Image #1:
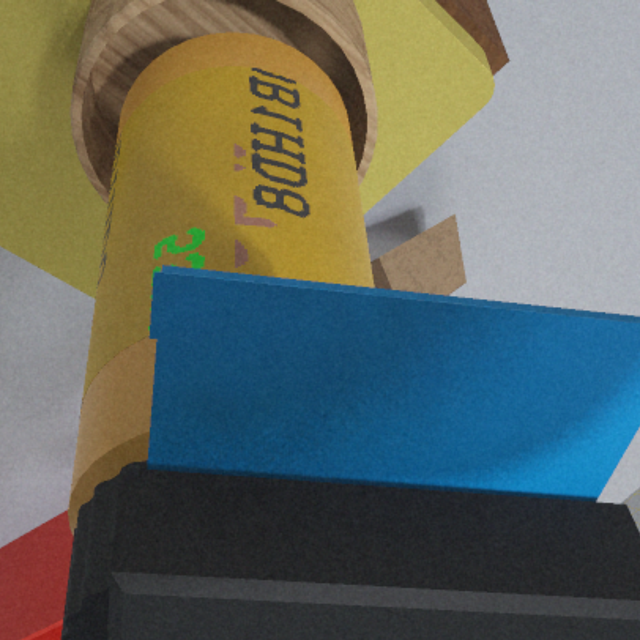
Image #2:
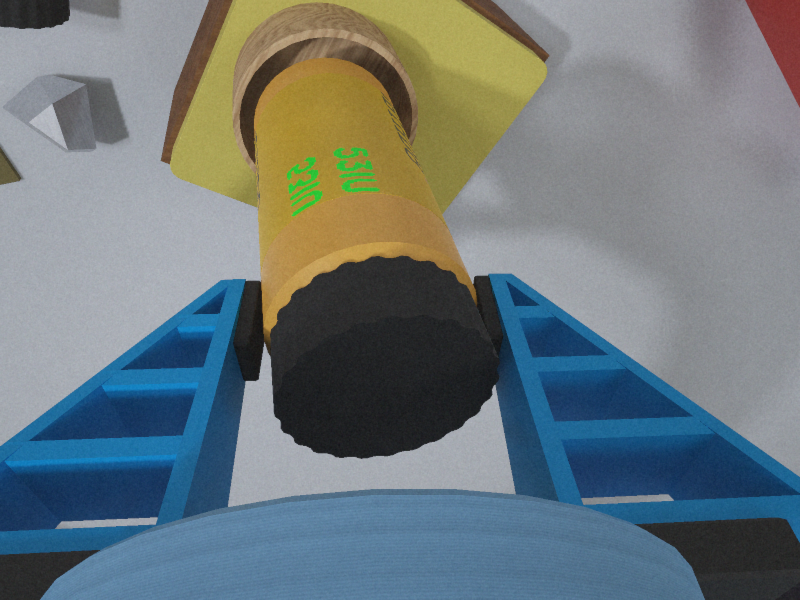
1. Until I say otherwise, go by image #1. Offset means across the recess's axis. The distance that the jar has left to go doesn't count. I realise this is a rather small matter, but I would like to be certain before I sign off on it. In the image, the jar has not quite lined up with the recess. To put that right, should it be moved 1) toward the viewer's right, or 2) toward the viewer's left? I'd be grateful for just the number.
2

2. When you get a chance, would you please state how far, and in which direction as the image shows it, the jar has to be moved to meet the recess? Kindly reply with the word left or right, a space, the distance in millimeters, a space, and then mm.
left 1 mm

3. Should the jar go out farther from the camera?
Yes
